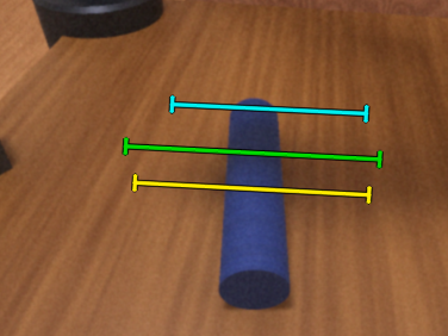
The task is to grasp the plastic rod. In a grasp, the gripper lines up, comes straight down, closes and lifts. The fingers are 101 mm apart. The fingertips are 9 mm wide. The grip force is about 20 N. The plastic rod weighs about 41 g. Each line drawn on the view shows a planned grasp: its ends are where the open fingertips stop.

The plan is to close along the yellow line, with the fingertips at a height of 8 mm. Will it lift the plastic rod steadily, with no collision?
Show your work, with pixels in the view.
Open fingertips: (134, 182) and (368, 195)
Way in: clear.
The fingers overlap it by 17 mm from their tips.
Width at the pads: 24 mm
Once gripped, the pads press on it head-on.
Weight: about 41 g
Center of mass: (254, 188), 5 mm horizontally from the middle of where it's gripped
The pads can hold that.
Answer: Yes
